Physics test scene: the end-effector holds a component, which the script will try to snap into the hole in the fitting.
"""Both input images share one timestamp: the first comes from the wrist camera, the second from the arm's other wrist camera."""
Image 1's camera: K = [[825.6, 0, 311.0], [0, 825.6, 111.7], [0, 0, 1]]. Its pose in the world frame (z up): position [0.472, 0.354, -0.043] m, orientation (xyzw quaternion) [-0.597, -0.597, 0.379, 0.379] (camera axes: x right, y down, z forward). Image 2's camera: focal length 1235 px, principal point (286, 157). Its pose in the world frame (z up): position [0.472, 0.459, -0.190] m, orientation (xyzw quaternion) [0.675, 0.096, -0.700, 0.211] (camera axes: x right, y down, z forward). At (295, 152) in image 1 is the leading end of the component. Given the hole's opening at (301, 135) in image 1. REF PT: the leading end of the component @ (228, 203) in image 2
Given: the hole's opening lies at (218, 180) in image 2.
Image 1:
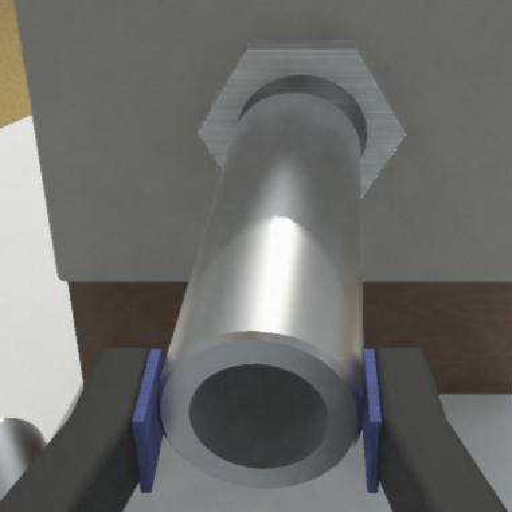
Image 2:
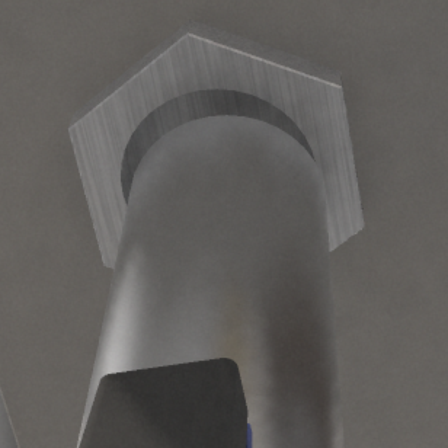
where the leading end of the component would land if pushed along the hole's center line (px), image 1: (296, 140)
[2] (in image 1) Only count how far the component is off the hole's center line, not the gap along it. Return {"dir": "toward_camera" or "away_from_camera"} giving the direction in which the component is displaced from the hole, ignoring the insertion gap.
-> {"dir": "away_from_camera"}
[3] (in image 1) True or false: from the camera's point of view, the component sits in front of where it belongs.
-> False
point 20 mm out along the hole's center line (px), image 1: (301, 166)
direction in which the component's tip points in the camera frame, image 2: [-0.01, -0.47, 0.88]
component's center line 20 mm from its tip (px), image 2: (224, 257)
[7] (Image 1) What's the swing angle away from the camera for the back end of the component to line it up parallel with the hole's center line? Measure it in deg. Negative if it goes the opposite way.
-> 0
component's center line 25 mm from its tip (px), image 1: (289, 195)
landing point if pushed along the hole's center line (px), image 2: (229, 186)
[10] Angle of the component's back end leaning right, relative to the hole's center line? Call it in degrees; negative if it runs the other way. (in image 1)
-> -3
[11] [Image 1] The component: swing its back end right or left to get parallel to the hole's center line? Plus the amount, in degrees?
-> 3° right
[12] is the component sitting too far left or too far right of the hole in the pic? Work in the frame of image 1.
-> too far left
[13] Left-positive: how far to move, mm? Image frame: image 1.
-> -1.7 mm
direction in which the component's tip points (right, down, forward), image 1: [0.05, -0.43, 0.90]
